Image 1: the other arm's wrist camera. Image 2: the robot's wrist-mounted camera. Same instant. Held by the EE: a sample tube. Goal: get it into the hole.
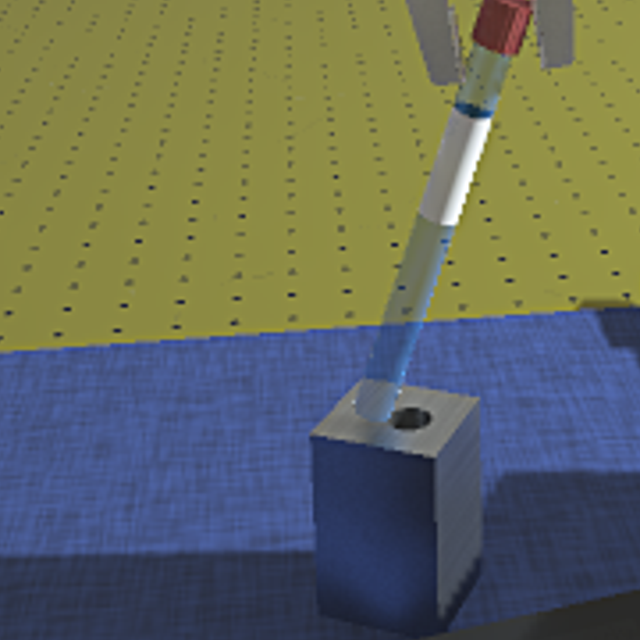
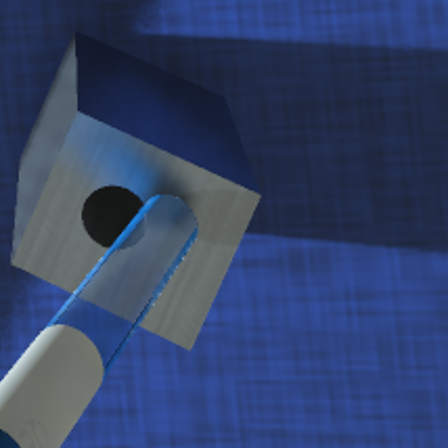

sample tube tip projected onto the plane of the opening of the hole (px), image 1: (372, 423)
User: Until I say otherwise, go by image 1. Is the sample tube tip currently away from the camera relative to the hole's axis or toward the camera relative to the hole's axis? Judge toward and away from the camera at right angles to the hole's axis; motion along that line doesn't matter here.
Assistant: toward
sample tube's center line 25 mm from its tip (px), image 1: (405, 311)
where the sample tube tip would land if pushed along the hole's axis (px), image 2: (169, 212)
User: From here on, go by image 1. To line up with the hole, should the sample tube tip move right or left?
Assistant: right
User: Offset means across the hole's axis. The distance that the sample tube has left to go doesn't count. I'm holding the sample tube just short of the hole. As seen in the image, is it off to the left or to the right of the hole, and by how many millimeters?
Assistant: To the left, 8.2 mm
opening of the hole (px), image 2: (114, 217)
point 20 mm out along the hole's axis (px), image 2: (120, 278)
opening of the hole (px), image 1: (409, 419)
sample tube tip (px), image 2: (171, 220)
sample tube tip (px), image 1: (371, 411)
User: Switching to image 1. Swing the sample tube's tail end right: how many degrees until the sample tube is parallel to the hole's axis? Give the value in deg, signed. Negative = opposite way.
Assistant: -18
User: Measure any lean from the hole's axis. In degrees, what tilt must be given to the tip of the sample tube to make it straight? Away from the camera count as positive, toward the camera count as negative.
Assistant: -3°
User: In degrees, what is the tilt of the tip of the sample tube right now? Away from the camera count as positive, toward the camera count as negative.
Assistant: +3°
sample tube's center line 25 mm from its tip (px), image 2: (123, 285)
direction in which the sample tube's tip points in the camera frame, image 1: [-0.31, 0.92, 0.25]
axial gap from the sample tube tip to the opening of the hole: 2.7 mm
